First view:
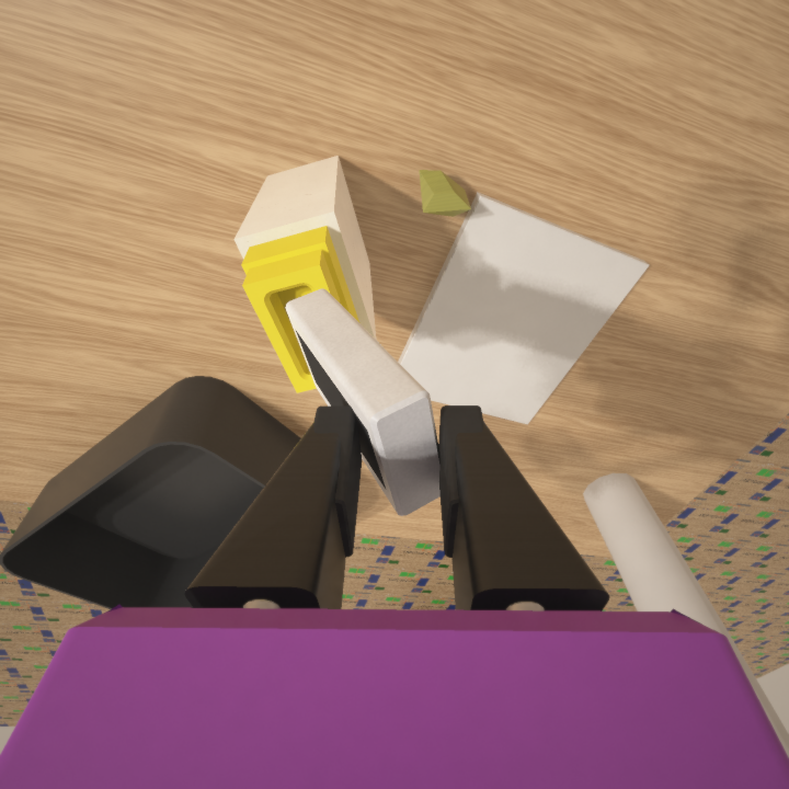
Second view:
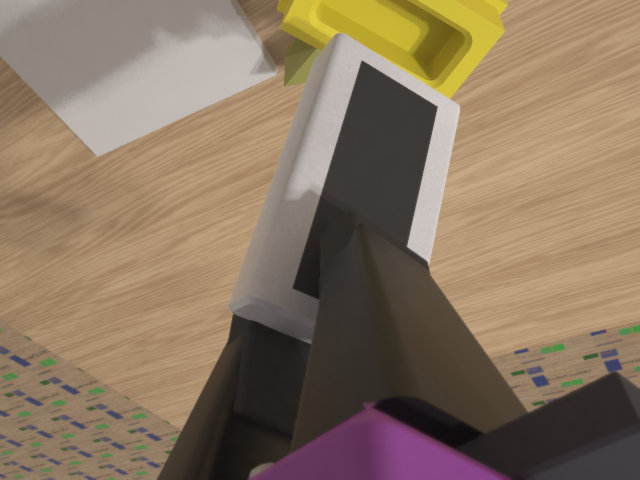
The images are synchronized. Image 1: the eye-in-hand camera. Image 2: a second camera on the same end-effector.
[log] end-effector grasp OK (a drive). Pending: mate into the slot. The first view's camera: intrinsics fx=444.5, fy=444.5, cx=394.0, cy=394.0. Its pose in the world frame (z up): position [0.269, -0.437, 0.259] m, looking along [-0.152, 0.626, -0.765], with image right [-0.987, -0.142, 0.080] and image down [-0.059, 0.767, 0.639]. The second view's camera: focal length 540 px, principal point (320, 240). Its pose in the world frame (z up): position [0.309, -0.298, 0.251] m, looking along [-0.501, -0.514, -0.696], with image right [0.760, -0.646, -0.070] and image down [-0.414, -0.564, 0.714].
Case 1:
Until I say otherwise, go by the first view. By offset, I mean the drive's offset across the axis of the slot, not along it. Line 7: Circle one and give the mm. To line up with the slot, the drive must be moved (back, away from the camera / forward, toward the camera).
Back, away from the camera, 6 mm
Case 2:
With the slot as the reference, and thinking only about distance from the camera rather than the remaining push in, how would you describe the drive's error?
Closer to the camera than the target
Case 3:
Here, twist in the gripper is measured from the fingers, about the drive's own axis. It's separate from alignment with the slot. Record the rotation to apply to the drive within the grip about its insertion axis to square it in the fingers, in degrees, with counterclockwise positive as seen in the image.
-10°
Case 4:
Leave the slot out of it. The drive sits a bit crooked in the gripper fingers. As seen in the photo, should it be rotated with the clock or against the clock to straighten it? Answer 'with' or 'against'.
with
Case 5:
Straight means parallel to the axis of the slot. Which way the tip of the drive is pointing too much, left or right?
It points too much to the left.
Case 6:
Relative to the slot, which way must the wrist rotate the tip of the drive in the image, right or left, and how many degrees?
Right, 21 degrees
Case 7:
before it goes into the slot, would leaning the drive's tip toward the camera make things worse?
no
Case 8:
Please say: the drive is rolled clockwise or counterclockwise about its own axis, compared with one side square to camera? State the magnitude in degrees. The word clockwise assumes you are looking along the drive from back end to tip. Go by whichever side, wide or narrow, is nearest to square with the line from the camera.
Clockwise, 16 degrees
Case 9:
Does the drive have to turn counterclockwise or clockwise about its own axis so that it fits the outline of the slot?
Counterclockwise
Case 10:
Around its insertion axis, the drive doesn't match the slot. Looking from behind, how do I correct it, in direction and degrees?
Counter-clockwise by 3°
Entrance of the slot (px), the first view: (307, 335)
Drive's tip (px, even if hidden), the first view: (320, 341)
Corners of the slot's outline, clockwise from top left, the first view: (266, 296), (308, 285), (342, 369), (305, 378)
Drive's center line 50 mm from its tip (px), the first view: (386, 425)
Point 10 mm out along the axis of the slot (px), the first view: (305, 351)
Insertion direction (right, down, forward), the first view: [-0.08, -0.64, 0.76]
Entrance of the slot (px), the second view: (391, 29)
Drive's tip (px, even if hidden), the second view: (388, 82)
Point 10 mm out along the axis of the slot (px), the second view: (392, 48)
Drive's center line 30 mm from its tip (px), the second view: (359, 187)
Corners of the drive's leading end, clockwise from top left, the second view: (341, 31), (458, 104), (427, 126), (317, 61)
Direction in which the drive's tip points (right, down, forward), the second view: [0.26, -0.88, 0.39]
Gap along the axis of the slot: 0.012 m
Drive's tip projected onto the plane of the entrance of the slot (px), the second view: (387, 59)
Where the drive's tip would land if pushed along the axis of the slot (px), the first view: (322, 323)
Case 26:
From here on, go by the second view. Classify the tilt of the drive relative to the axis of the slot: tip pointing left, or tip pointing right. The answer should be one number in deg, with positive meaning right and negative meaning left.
14
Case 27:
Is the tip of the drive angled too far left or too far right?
Too far right
